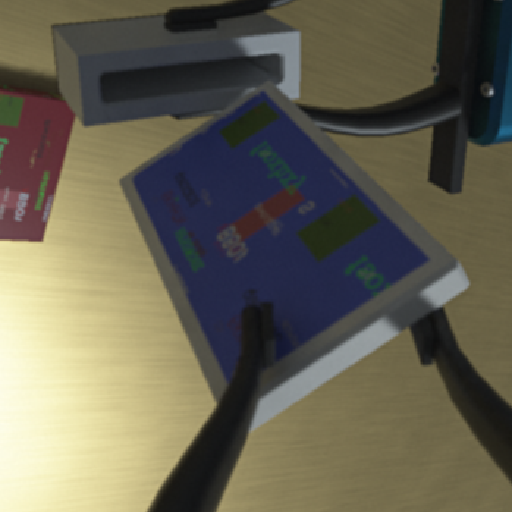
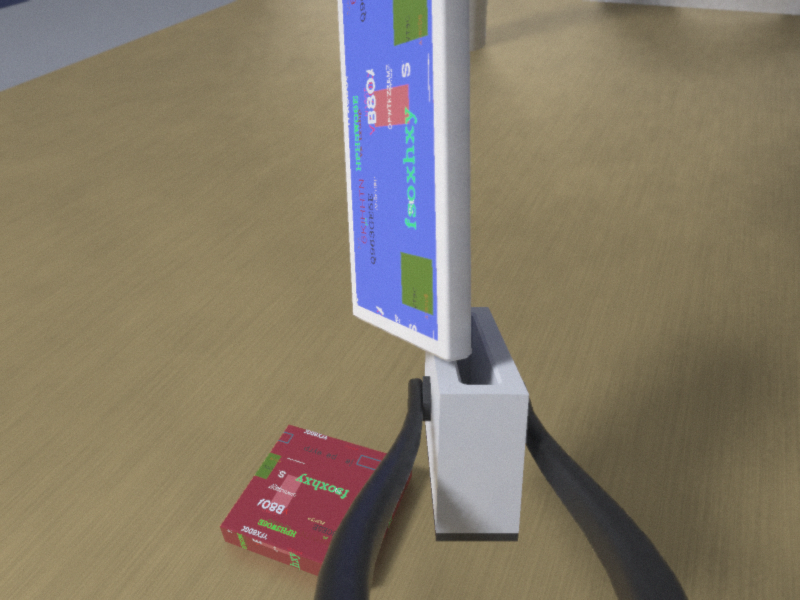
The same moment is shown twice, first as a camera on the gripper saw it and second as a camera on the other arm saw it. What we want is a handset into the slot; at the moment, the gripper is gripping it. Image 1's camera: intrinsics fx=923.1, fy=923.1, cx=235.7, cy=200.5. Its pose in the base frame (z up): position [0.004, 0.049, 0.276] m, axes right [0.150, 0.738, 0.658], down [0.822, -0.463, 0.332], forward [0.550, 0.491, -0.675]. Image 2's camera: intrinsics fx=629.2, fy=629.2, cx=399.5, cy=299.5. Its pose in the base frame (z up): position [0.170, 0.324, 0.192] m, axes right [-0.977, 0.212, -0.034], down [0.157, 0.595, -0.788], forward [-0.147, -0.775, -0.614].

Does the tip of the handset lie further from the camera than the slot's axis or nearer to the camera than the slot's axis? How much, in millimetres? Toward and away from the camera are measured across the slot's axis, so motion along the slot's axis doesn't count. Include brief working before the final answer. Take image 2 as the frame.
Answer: Image 2: tip at (405, 335), slot at (468, 342)
Image 1: tip at (199, 138), slot at (194, 78)
Let g be the gap along the axis, d the offset away from image 2's camera, and s the offset to the right in image 2
s ≈ -18.4 mm
In image 2 it looks 1.2 mm out along the axis: 0.93 g + 0.35 d + 0.02 s = 1.2
In image 1 it looks 12.8 mm out along the axis: 0.4 g - 0.7 d - 0.59 s = 12.8
Solving: g = 2.2 mm, d = -1.5 mm
Answer: 1.5 mm nearer
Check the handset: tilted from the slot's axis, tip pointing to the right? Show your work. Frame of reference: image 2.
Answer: Tip at (405, 335)
50 mm back along its center line: (400, 159)
If it were straight, that would be at (407, 160)
The difference has a component of 7.8 px to the left
At about 3.69 px/mm, that's 7.8 / 3.69 = 2.1 mm
Its back end leans asin(2.1 / 50) = 2° that way, so its tip points to the right
Answer: yes
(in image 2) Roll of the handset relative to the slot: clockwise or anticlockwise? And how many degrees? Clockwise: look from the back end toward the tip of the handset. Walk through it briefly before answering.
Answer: Across its tip, its midline runs from (397, 337) to (413, 333)
Matched to the slot, that would run from (395, 335) to (415, 335)
So it's rolled about 29° anticlockwise
Answer: 29 degrees anticlockwise
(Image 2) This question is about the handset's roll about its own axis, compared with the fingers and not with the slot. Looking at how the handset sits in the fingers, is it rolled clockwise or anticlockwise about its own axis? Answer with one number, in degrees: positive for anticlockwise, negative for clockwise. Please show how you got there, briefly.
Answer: Across its tip, its midline runs from (397, 337) to (413, 333)
Square in the fingers, that would run from (395, 335) to (415, 335)
So it's rolled about 28° anticlockwise
Answer: +28
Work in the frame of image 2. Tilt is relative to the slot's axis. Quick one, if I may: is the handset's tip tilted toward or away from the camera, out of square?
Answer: Toward
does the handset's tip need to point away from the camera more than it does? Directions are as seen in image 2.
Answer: yes
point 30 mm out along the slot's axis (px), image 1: (228, 106)
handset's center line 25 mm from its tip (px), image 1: (221, 169)
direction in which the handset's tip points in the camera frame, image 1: [-0.29, -0.42, 0.86]
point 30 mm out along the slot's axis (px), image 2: (472, 241)
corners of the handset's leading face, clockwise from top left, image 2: (357, 317), (372, 315), (466, 357), (448, 362)
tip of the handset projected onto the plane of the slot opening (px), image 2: (405, 342)
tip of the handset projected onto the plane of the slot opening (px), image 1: (197, 135)
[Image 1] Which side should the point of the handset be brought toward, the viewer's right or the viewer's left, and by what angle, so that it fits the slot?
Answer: The viewer's left, 4°
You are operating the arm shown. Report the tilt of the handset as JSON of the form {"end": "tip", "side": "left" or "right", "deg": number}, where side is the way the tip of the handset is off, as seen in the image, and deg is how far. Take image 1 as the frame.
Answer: {"end": "tip", "side": "right", "deg": 4}
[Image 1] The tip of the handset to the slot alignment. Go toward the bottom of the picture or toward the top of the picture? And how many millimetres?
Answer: 18.5 mm up
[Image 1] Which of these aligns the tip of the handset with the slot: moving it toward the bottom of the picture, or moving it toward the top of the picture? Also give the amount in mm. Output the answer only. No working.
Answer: 18.5 mm up
